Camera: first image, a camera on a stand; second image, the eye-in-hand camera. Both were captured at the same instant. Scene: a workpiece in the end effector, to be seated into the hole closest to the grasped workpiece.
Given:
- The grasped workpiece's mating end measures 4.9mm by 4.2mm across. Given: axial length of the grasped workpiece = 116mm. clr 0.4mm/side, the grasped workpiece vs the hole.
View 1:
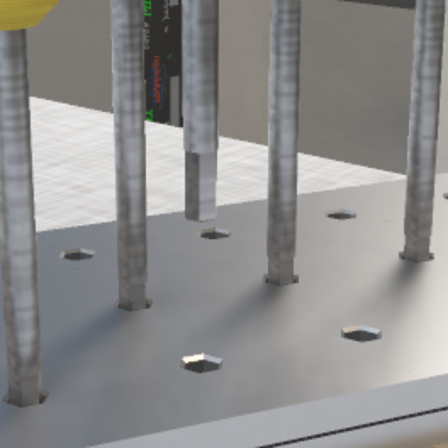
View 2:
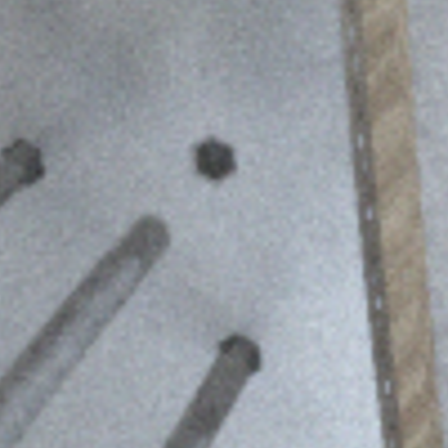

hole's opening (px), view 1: [201, 363]
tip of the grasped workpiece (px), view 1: [200, 217]
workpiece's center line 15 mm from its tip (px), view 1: [200, 112]
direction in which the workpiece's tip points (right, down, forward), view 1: [0.01, 0.93, 0.36]
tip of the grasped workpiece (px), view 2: [152, 232]
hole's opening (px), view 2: [212, 161]
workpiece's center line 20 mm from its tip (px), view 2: [87, 311]
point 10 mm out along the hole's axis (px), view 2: [187, 191]
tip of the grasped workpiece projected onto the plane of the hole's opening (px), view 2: [211, 161]
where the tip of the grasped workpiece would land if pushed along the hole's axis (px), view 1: [201, 363]
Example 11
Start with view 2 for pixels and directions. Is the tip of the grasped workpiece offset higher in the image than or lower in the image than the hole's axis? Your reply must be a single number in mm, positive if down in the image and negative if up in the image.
0
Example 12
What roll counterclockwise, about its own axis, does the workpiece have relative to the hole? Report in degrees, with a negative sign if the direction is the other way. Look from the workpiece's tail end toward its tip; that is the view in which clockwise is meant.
0
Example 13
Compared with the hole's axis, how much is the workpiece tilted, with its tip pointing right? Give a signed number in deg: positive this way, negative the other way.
0
